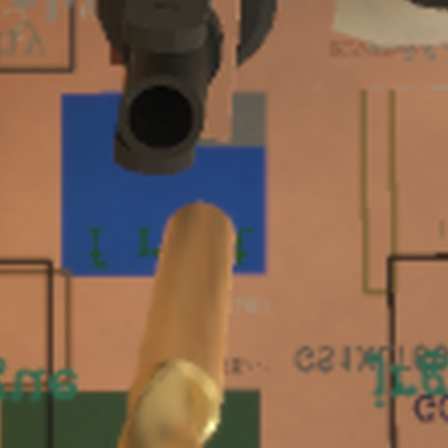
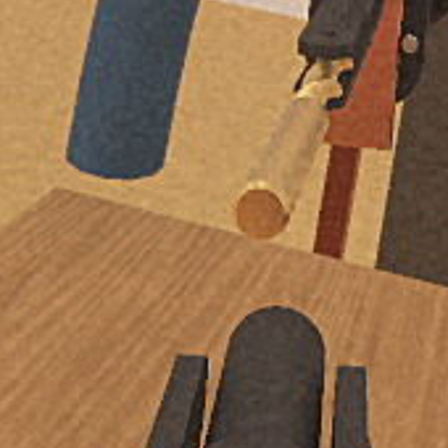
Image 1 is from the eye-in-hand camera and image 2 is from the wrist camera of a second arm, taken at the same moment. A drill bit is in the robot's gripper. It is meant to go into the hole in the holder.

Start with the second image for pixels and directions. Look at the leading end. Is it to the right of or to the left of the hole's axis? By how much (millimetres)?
5 mm left

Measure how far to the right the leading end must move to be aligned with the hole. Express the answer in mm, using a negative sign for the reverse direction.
+5

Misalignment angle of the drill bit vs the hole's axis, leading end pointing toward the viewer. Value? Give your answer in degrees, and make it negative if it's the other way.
+1

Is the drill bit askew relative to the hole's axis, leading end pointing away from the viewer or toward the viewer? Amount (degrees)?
1° toward

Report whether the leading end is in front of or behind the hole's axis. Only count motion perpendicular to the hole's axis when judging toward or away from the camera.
In front

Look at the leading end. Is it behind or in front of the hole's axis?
In front

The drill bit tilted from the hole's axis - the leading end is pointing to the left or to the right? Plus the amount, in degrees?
6° left
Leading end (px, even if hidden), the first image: (200, 235)
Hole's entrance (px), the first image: (161, 117)
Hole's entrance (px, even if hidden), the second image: (276, 355)
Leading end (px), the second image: (259, 212)
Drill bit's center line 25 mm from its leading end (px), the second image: (293, 145)
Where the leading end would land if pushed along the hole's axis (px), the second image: (239, 297)
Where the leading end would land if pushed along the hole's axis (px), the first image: (206, 155)

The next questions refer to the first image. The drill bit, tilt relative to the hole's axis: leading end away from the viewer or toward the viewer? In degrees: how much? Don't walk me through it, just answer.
6° away

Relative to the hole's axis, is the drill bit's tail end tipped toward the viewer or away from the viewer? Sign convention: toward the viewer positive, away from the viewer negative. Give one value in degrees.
+6
